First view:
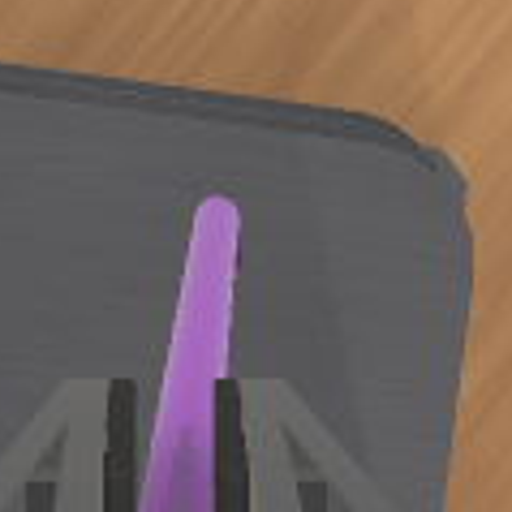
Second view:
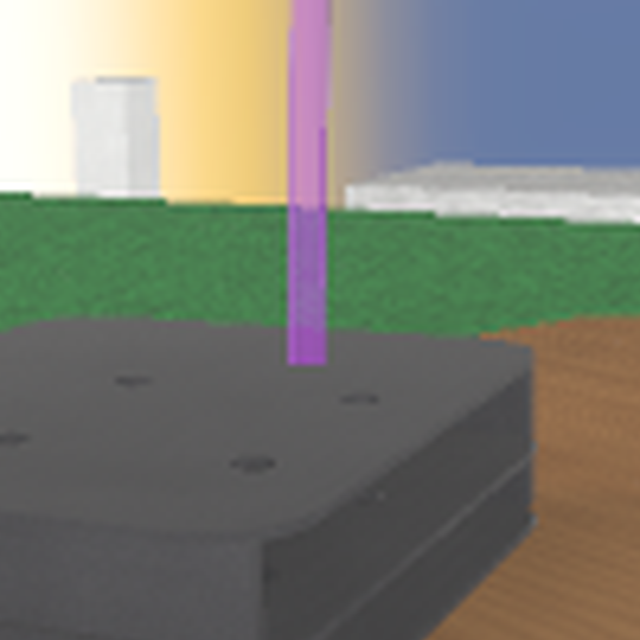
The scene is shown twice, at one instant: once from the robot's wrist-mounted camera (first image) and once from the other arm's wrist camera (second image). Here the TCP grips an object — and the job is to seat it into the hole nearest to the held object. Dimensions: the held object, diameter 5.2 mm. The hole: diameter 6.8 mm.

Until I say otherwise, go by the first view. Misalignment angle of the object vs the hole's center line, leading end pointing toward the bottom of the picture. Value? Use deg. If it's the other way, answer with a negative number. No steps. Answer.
1

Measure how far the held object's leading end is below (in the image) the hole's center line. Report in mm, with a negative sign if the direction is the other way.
-8

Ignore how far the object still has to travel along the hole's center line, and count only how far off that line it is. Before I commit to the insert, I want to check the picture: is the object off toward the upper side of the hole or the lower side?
It's off toward the upper side in the picture.

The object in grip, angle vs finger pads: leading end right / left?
Right

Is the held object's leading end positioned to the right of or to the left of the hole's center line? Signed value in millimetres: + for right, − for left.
0

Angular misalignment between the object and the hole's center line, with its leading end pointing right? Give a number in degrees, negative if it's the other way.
3
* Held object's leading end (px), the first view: (217,218)
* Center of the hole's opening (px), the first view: (216,261)
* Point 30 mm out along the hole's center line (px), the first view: (222,315)
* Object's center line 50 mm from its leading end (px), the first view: (205,304)
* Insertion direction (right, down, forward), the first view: [0.00, 0.02, 1.00]
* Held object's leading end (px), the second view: (307,363)
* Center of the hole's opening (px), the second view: (253,463)
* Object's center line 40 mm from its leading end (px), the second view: (308,74)
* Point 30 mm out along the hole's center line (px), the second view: (247,256)
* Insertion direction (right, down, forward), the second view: [0.05, 0.98, 0.19]
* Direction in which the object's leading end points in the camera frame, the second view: [0.02, 0.99, 0.15]
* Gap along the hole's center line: 15 mm
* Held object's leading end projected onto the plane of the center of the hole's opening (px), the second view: (310,466)
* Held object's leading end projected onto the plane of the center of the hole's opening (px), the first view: (214,196)

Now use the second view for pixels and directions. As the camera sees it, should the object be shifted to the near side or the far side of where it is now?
the far side

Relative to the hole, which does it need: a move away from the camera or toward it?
away
